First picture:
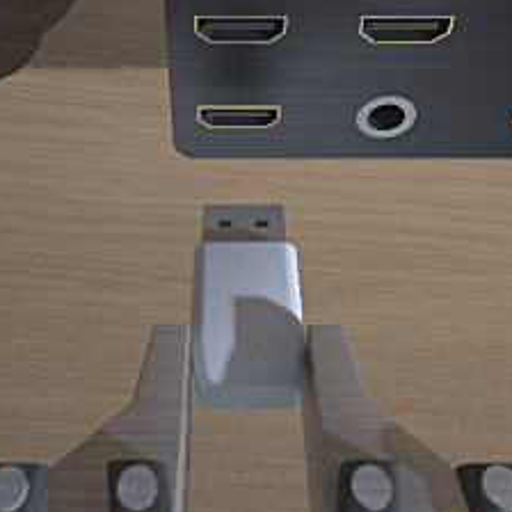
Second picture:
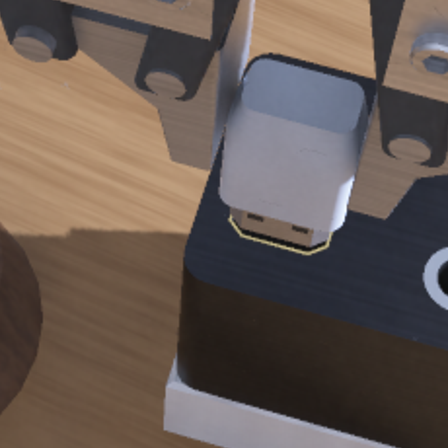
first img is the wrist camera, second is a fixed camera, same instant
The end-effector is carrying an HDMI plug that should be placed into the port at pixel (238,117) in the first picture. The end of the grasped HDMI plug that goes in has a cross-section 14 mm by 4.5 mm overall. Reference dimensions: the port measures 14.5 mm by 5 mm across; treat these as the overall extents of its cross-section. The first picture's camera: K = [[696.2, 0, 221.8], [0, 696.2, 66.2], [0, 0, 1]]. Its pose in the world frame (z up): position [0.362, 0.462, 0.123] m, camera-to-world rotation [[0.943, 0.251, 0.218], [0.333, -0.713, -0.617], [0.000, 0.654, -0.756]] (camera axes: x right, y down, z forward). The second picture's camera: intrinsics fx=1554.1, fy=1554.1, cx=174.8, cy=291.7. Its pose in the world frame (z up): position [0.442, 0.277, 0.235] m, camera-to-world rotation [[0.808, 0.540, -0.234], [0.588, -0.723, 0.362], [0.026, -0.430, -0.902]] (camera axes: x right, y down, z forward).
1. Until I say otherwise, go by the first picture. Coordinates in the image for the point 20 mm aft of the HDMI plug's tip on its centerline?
(245, 317)

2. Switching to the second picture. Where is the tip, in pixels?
(279, 224)

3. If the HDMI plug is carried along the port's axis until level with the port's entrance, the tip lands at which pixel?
(269, 275)

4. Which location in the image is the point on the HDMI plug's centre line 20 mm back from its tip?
(293, 149)

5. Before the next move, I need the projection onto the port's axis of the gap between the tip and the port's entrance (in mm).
15.9 mm

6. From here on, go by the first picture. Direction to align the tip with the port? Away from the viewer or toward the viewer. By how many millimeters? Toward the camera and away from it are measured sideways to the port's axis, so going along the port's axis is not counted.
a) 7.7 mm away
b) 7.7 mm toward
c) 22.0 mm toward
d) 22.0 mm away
b

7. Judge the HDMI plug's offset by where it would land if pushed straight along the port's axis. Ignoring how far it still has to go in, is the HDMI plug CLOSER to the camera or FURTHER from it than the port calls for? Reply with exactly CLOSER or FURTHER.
FURTHER

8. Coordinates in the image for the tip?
(242, 212)

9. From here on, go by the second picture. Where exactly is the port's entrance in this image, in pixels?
(279, 229)

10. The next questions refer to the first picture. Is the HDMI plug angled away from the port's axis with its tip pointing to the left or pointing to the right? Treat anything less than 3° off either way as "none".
none

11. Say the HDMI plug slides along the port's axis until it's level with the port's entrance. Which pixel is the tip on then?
(241, 145)
